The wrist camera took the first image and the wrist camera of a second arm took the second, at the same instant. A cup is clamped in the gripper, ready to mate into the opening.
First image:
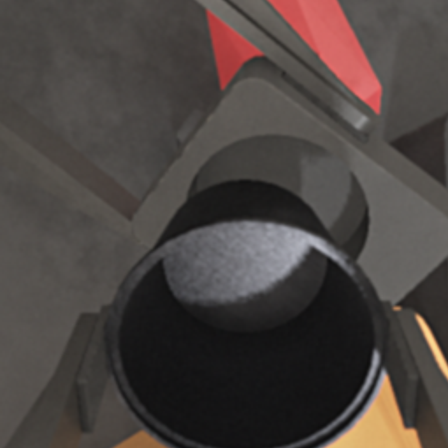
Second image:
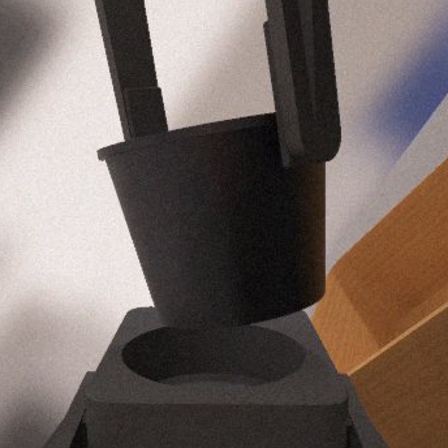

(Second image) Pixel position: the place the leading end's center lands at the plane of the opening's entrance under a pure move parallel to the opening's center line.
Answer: (239, 354)
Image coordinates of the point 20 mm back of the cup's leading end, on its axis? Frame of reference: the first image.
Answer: (245, 299)
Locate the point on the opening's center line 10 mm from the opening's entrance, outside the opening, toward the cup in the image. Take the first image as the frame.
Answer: (272, 239)
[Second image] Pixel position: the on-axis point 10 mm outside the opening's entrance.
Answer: (213, 313)
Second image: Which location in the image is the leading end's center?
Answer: (240, 302)
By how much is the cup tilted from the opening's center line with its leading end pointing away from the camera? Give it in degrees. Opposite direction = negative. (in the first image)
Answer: 8
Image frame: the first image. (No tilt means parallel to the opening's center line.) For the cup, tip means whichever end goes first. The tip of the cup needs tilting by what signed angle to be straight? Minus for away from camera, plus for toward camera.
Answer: +8°
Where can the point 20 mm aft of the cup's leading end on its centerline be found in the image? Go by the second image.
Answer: (227, 222)
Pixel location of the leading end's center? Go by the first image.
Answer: (245, 259)
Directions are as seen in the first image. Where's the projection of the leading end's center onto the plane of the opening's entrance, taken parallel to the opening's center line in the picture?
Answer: (252, 231)
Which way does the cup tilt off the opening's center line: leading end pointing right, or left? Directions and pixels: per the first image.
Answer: Left
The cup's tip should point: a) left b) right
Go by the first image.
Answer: b
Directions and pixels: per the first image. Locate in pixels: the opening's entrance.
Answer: (275, 220)
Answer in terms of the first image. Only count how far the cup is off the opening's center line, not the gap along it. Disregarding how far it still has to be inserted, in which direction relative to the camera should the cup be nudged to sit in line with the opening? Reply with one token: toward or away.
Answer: toward
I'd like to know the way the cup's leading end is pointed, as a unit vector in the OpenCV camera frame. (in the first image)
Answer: [0.01, -0.36, 0.93]
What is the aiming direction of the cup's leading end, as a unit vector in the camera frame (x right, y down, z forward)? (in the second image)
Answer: [0.17, 0.97, 0.19]
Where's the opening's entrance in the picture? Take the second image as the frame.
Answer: (213, 350)
